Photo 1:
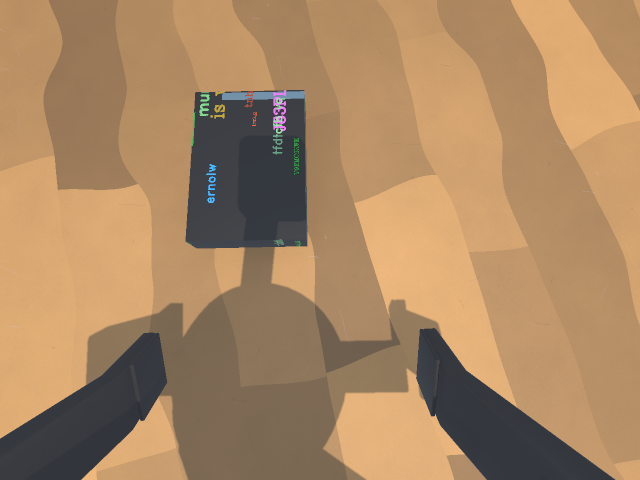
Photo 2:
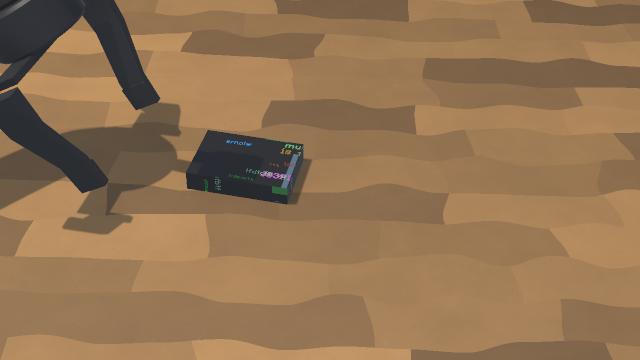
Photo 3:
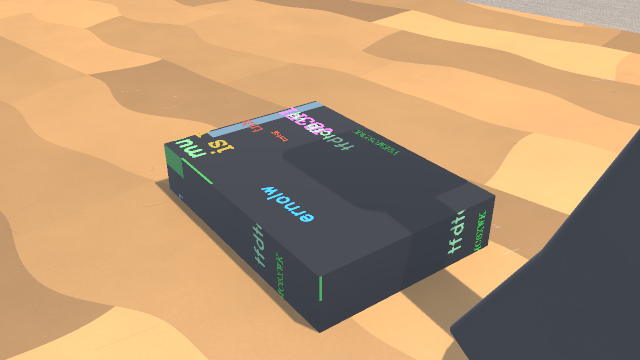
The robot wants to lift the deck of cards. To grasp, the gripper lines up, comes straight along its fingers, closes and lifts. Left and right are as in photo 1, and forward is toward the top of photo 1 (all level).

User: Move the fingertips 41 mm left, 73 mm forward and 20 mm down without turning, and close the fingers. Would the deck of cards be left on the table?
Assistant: No.

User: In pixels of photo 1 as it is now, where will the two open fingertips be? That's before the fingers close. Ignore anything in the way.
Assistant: (114, 206) and (318, 202)

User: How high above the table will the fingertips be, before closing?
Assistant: 11 mm

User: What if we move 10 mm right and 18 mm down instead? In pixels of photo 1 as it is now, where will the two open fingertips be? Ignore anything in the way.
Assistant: (202, 354) and (429, 350)

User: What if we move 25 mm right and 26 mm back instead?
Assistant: (219, 425) and (484, 421)
